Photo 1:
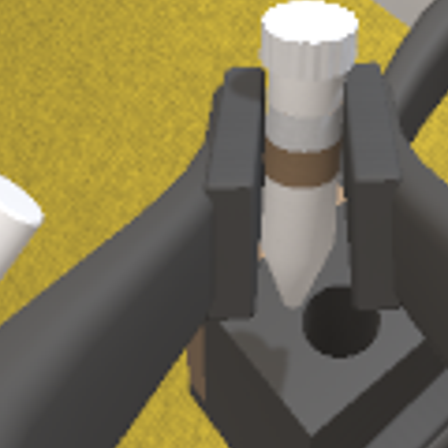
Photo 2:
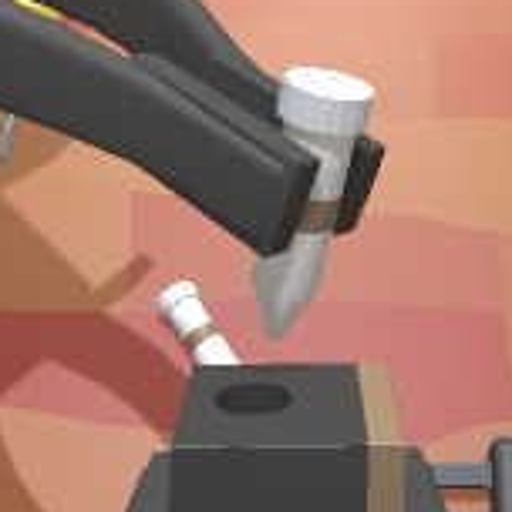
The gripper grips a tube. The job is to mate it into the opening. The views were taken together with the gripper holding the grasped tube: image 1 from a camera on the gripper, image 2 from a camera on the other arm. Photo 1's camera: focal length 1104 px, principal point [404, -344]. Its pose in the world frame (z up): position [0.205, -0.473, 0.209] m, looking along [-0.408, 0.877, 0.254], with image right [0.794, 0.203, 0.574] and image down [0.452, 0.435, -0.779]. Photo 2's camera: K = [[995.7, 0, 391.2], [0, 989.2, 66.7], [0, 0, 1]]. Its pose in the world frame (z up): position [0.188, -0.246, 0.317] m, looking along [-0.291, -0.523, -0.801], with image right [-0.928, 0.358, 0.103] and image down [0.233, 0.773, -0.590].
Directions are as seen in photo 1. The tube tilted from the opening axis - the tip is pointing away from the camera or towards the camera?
Towards
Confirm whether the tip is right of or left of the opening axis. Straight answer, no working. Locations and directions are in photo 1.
Left
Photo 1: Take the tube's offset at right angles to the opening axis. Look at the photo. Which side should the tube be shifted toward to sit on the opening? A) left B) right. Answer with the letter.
B
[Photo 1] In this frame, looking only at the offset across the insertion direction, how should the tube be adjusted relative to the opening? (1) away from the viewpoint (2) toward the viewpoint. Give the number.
1
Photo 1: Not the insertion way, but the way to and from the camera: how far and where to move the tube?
2.3 mm farther from the camera
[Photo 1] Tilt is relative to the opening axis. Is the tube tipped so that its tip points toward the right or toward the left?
Its tip points toward the left.
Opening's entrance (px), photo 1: [341, 320]
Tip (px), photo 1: [293, 301]
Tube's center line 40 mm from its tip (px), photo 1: [309, 30]
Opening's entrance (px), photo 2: [253, 398]
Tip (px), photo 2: [273, 335]
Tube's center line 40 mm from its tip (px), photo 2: [327, 92]
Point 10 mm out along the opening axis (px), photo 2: [255, 332]
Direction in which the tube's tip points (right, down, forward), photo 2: [-0.22, 0.94, 0.26]
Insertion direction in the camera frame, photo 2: [-0.03, 1.00, 0.08]
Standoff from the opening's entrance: 7.1 mm
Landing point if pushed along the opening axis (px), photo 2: [272, 380]
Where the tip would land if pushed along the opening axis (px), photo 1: [293, 336]
